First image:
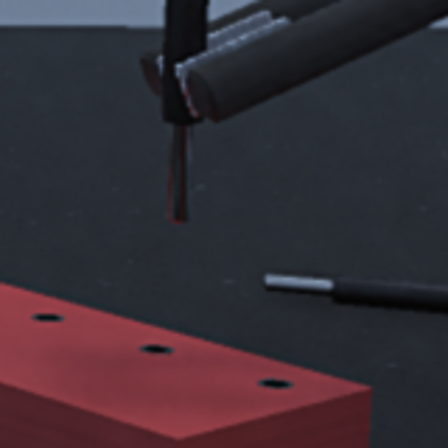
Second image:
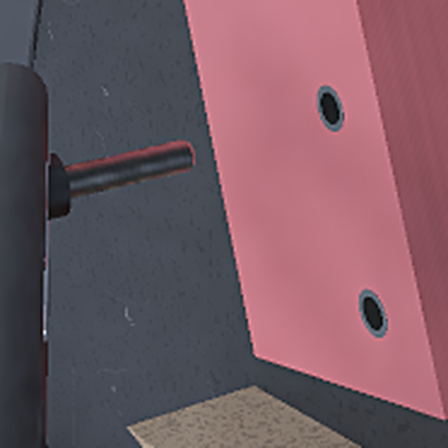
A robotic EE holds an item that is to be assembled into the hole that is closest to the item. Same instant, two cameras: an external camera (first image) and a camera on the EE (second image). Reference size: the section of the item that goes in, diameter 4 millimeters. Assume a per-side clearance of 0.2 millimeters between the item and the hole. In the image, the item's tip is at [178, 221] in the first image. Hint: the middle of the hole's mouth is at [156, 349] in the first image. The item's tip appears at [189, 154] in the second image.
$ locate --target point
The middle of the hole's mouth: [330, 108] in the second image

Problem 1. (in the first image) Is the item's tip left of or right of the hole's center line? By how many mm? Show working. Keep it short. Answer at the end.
Leading end at [178, 221], hole at [156, 349]
Gap along the axis ≈ 23.0 mm
Pushed straight in, it lands at [170, 348]
Its miss has a component of 14.0 px right
Scale that way ≈ 5.66 px/mm
Offset = 14.0 / 5.66 = 2.5 mm
So: Right, 2.5 mm
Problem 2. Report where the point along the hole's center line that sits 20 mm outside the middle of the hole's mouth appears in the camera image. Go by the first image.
[163, 238]
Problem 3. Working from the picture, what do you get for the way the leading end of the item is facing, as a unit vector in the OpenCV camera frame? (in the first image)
[-0.04, 0.99, 0.15]
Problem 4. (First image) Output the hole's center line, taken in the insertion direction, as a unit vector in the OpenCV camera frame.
[-0.06, 0.99, 0.14]
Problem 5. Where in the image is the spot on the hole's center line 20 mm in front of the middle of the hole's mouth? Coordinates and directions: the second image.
[200, 139]
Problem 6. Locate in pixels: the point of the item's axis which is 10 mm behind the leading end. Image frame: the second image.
[118, 170]
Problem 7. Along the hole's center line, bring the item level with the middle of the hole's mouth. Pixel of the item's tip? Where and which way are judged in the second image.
[341, 117]
